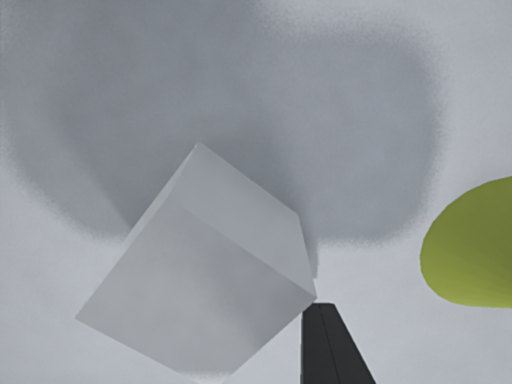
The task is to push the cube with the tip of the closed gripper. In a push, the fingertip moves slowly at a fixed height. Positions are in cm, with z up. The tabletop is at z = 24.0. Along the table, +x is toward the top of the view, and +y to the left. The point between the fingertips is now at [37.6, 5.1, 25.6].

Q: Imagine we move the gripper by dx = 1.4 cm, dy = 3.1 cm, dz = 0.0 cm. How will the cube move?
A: It slides, and turns clockwise by about 15° (seen from above).

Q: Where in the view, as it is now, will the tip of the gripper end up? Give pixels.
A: [233, 278]

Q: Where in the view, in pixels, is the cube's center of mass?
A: [205, 257]
